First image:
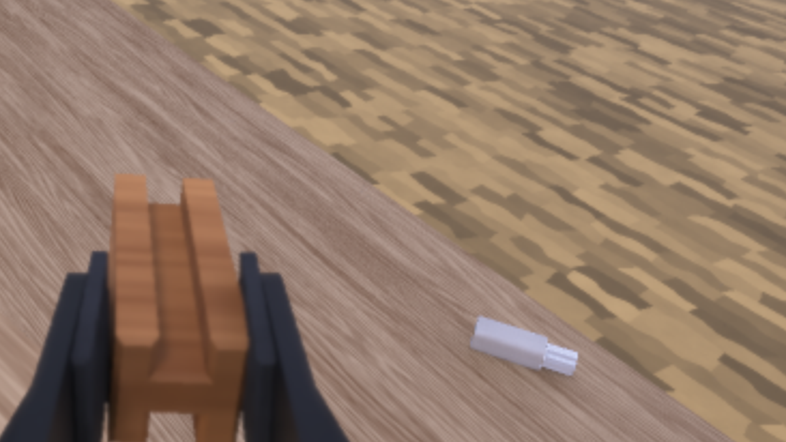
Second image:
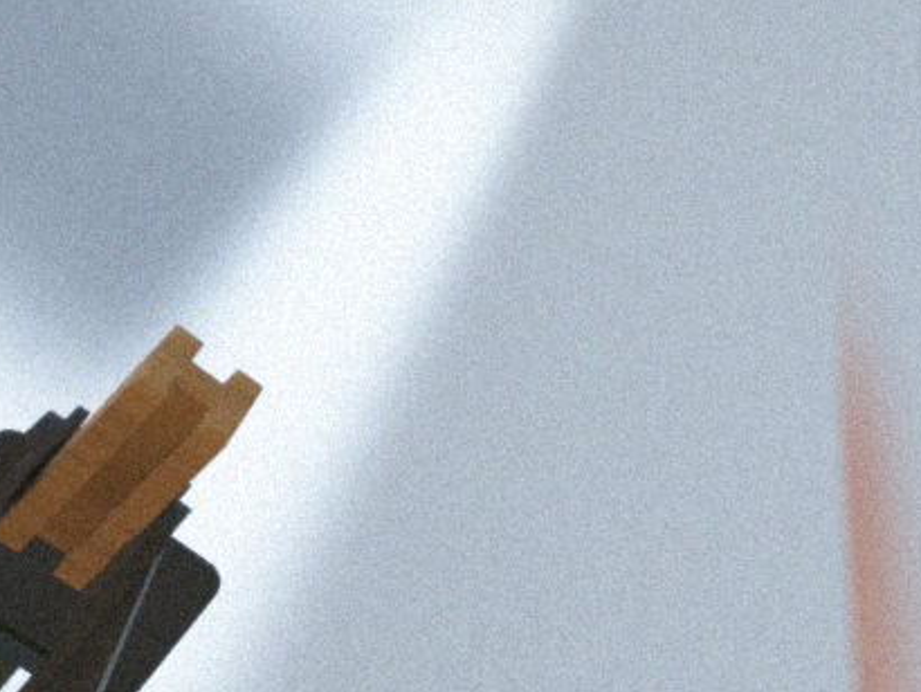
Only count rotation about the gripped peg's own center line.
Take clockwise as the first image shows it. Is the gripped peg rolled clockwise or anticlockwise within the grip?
Clockwise
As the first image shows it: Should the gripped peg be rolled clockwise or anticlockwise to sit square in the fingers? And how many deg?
6° anticlockwise
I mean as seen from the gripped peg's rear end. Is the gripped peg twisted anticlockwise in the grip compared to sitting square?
No
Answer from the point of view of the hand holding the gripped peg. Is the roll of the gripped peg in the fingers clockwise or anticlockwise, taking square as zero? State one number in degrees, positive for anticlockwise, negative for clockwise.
-6
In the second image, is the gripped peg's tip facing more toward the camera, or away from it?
Toward
